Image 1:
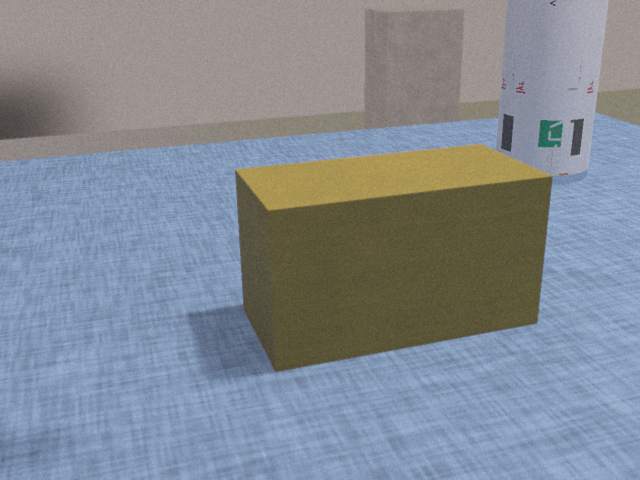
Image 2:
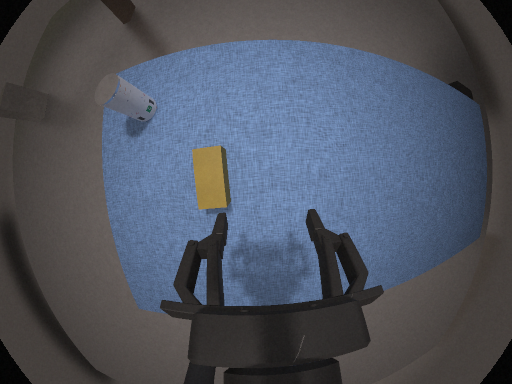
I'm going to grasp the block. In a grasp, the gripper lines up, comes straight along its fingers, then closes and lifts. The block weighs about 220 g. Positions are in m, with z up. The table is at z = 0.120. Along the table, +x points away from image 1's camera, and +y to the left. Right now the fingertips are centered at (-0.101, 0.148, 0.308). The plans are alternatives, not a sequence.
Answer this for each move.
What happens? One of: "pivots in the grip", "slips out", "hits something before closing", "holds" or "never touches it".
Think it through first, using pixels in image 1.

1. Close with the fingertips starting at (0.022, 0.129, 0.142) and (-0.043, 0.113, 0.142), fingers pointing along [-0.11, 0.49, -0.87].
Open fingertips: (405, 223) and (474, 291)
Their height above the table: 0.022 m
Way in: clear.
The fingers overlap it by 0.041 m from their tips.
Width at the pads: 0.048 m
Once gripped, the pads press on it head-on.
Weight: about 220 g
Center of mass: (388, 247)
The pads can hold that.
Answer: holds

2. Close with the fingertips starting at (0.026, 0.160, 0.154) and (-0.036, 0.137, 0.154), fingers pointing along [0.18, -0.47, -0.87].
Open fingertips: (326, 192) and (401, 249)
Their height above the table: 0.034 m
Way in: a finger hits the block at (349, 202).
Answer: hits something before closing

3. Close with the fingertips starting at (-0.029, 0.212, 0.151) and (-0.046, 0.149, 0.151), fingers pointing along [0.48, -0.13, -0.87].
Open fingertips: (172, 254) and (365, 273)
Their height above the table: 0.031 m
Way in: a finger hits the block at (369, 238).
Answer: hits something before closing
